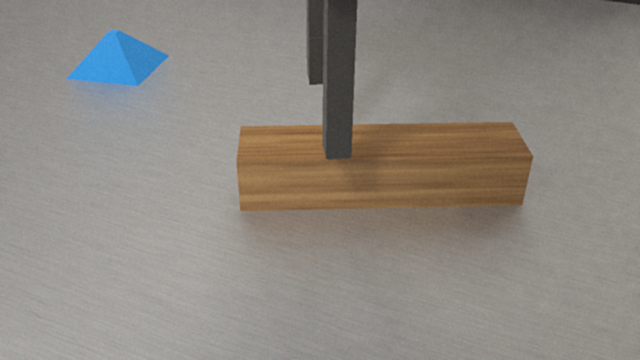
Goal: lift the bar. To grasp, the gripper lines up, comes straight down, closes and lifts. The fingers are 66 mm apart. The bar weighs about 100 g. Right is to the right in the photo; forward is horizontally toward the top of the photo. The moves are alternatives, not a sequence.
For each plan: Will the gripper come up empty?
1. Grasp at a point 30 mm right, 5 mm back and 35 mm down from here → No
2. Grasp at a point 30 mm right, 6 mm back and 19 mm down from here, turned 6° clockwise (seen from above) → No
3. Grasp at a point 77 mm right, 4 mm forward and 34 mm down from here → No
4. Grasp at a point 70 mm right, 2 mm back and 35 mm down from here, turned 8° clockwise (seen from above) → No
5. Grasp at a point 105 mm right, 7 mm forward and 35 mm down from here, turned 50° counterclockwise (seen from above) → Yes
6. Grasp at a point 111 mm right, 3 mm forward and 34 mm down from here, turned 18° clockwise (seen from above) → Yes
